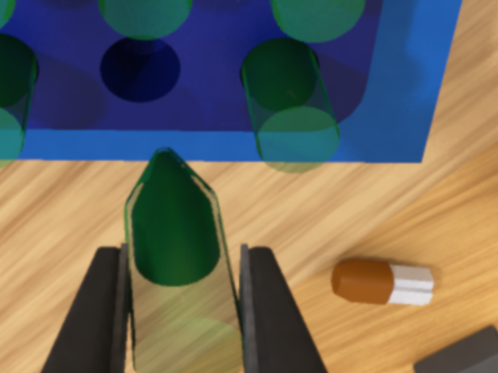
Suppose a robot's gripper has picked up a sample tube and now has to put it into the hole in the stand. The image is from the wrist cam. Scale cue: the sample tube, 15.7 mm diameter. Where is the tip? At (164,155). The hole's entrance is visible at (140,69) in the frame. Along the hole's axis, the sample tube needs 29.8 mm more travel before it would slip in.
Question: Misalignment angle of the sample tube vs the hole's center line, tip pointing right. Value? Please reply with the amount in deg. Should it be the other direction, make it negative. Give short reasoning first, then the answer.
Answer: Tip at (164,155)
30 mm back along its center line: (181,284)
If it were straight, that would be at (170,283)
The difference has a component of 10.5 px right
At about 6.77 px/mm, that's 10.5 / 6.77 = 1.6 mm
Its back end leans asin(1.6 / 30) = 3° that way, so its tip points left
Answer: -3
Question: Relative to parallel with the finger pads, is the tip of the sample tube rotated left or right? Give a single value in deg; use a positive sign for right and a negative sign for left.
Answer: -6
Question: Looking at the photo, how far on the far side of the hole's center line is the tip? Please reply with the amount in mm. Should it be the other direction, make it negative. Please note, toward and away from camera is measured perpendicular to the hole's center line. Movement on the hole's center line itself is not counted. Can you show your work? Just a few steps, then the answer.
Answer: Tip at (164,155), hole at (140,69)
Gap along the axis ≈ 29.8 mm
Pushed straight in, it lands at (159,64)
Its miss has a component of 4.3 px towards the camera
Scale that way ≈ 4.05 px/mm
Offset = 4.3 / 4.05 = 1.1 mm
Answer: -1.1
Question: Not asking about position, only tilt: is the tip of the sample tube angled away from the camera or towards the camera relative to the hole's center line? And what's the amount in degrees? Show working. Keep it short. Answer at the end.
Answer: Tip at (164,155)
30 mm back along its center line: (181,284)
If it were straight, that would be at (170,283)
The difference has a component of 2.1 px away from the camera
At about 4.78 px/mm, that's 2.1 / 4.78 = 0.4 mm
Its back end leans asin(0.4 / 30) = 1° that way, so its tip points towards the camera
Answer: 1° towards
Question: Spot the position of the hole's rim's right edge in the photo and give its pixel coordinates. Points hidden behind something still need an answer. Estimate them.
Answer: (180,68)
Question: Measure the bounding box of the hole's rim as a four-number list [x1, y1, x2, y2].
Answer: [100, 35, 180, 102]
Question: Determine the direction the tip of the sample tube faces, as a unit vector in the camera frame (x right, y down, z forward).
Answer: [-0.09, -0.54, 0.84]
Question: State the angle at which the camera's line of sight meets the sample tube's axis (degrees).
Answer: 40
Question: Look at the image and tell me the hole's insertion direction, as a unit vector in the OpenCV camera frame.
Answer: [-0.04, -0.53, 0.85]
